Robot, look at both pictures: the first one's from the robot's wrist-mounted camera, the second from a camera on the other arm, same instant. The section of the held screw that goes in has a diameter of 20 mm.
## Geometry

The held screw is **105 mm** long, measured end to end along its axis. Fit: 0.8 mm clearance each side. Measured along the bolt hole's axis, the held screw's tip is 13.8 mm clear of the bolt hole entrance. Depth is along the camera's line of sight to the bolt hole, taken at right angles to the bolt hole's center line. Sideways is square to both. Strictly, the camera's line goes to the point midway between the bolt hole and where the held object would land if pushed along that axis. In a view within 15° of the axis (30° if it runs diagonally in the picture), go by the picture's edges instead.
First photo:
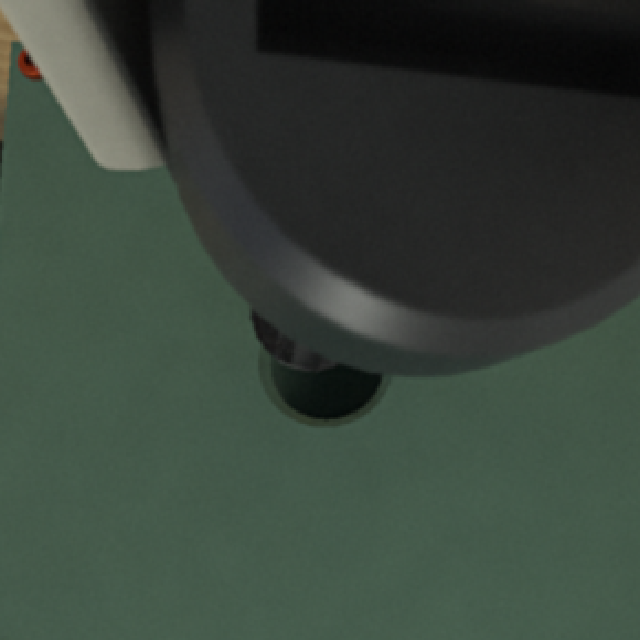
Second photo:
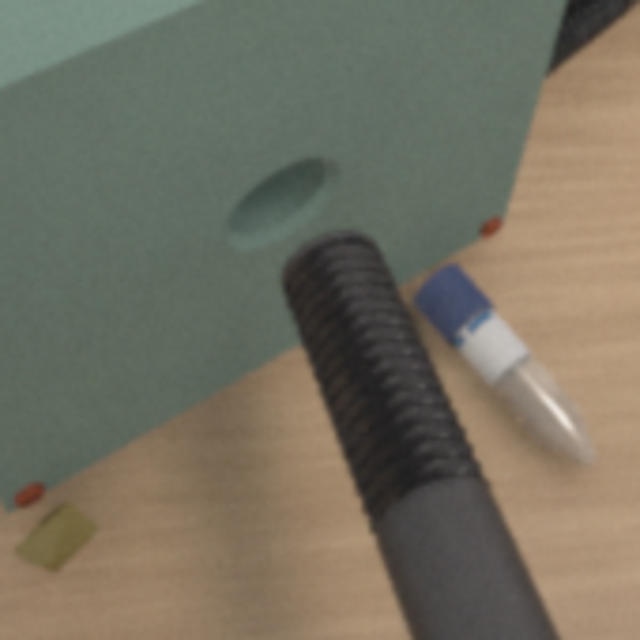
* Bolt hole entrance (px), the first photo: [326, 361]
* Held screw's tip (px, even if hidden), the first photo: [307, 314]
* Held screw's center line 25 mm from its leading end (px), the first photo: [323, 286]
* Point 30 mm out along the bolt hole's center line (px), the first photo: [302, 295]
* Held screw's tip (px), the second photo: [329, 265]
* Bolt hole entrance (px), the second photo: [283, 204]
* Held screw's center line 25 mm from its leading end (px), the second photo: [374, 373]
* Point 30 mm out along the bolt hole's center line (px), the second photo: [370, 331]
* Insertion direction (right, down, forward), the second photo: [-0.55, -0.67, 0.50]
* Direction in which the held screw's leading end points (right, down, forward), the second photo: [-0.34, -0.58, 0.74]
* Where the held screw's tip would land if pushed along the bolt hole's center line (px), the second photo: [291, 210]
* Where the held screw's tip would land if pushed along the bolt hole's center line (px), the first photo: [317, 343]

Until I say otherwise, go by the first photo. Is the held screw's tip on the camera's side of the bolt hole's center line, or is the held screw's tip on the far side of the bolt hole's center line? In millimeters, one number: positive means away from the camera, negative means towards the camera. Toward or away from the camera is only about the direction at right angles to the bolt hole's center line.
3.9

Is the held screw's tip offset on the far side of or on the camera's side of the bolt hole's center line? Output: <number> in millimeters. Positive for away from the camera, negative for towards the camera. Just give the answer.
3.9

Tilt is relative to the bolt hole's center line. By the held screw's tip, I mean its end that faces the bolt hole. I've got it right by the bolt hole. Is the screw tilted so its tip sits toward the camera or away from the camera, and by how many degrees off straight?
Tip away from the camera, 17°

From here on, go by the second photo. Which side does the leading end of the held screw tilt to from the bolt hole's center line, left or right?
Right
